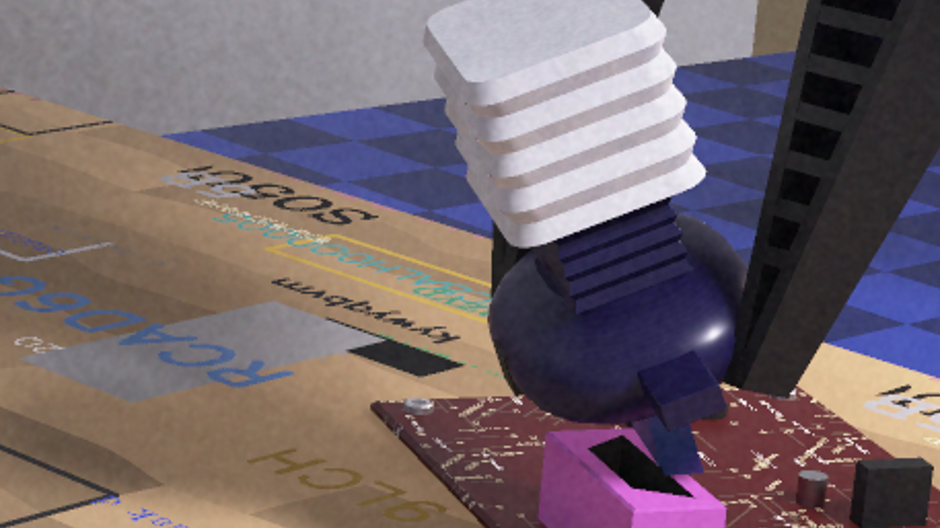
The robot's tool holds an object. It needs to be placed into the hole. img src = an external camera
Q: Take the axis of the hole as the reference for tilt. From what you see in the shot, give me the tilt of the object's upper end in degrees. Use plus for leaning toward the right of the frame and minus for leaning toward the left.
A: -19.5°

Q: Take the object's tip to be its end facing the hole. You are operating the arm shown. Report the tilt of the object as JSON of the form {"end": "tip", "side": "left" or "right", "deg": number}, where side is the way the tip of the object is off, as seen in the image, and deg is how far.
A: {"end": "tip", "side": "right", "deg": 19.5}

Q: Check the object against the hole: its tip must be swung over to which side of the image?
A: Left

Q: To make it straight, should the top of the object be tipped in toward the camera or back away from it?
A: It should be tipped 13.6 degrees back away from the camera.

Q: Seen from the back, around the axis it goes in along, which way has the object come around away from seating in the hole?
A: Clockwise

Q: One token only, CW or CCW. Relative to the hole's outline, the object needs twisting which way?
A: CCW

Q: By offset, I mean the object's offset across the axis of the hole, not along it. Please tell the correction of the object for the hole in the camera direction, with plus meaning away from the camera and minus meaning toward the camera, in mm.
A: -4.2 mm

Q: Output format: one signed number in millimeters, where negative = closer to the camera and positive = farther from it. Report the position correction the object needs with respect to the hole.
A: -4.2

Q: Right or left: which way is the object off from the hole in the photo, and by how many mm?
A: Right, 3.8 mm

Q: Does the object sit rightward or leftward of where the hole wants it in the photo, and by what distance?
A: Rightward, 3.8 mm
